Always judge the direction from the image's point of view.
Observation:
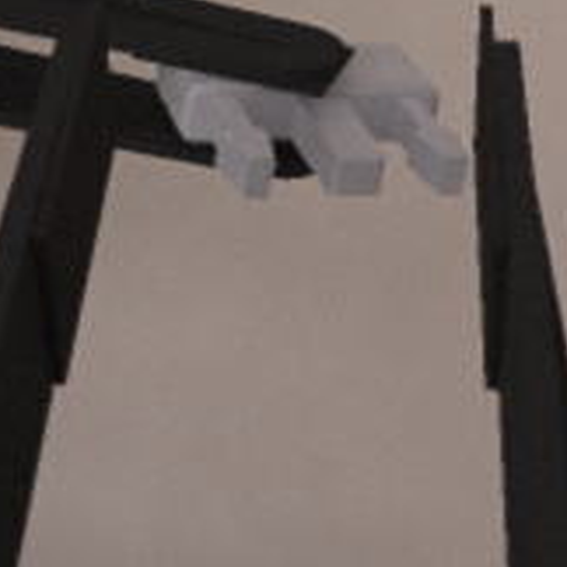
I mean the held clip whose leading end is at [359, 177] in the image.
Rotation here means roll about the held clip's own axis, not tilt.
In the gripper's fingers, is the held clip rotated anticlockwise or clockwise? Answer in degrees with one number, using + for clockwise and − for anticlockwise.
5
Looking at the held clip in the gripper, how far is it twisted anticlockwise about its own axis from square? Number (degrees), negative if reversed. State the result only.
-5
